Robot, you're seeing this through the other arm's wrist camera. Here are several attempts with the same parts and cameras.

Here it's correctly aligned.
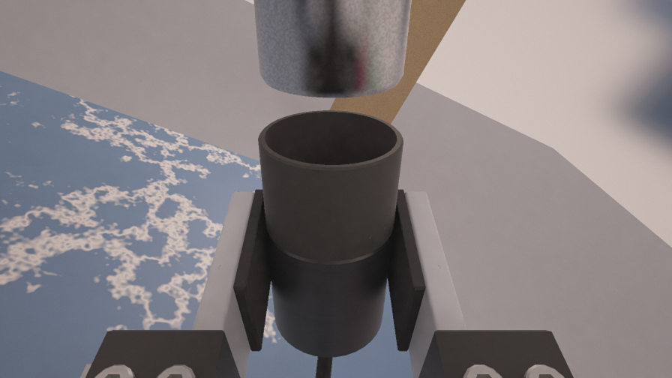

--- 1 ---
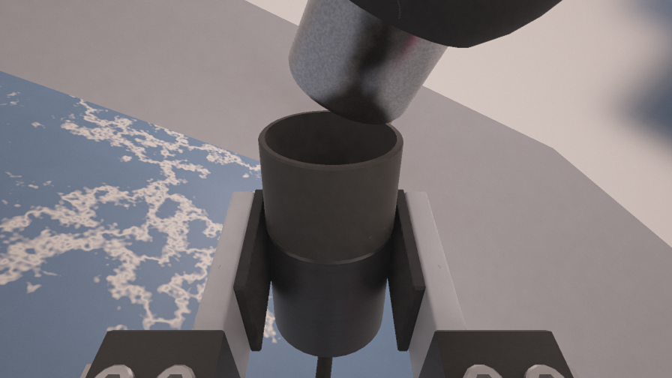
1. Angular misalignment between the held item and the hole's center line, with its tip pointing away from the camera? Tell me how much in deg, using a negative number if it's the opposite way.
15

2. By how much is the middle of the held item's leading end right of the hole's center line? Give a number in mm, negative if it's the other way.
3.1

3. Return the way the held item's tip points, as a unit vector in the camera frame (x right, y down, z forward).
[-0.38, 0.65, 0.66]

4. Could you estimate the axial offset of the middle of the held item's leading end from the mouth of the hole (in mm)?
8.5

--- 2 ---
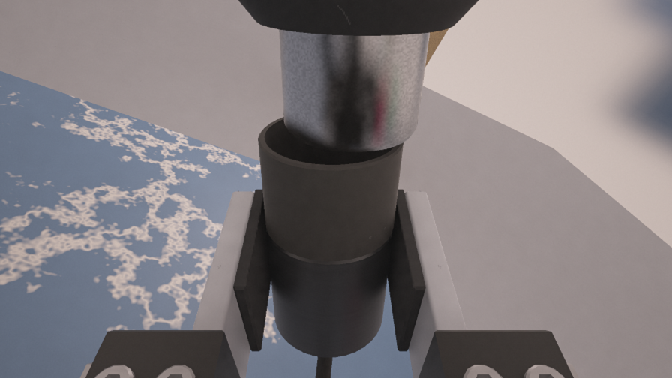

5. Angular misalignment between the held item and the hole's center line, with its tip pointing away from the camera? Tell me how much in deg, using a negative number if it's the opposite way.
0

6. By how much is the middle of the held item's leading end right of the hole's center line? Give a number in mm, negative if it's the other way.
3.9

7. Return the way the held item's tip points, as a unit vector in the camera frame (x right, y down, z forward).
[-0.01, 0.86, 0.51]

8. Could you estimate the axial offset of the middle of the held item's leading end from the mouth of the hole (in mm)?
1.8

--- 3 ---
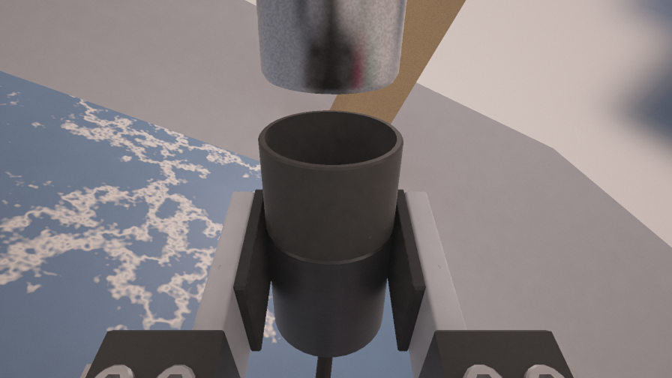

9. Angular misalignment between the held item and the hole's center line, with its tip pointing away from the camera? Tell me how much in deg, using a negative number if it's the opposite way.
0

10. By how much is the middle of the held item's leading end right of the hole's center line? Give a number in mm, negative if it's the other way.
-0.3

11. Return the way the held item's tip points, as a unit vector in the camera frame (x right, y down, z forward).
[-0.02, 0.86, 0.51]

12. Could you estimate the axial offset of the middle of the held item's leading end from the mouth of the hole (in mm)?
11.4

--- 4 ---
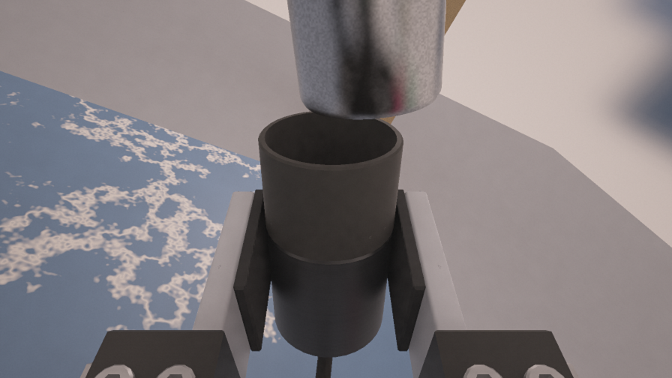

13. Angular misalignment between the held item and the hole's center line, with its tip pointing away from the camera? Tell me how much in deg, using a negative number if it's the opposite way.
0

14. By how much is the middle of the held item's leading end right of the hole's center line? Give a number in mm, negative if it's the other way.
7.4

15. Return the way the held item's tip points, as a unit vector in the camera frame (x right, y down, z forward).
[0.09, 0.87, 0.49]

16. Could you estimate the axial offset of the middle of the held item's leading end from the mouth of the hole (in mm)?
8.3

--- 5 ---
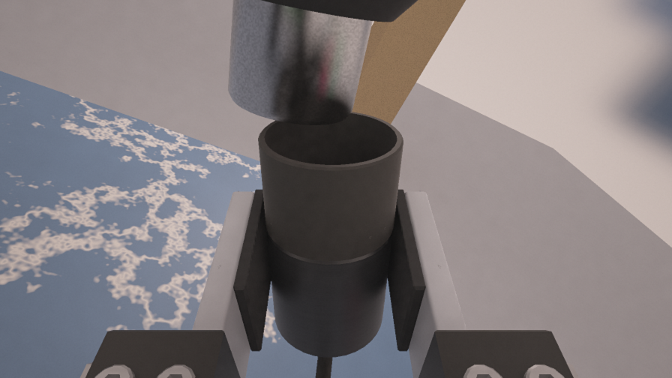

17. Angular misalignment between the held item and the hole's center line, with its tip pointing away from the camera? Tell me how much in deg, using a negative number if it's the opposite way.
-1

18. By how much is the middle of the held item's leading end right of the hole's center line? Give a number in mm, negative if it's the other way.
-8.3

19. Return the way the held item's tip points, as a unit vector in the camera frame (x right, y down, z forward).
[-0.19, 0.86, 0.47]

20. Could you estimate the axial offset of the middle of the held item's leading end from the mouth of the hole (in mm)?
4.3
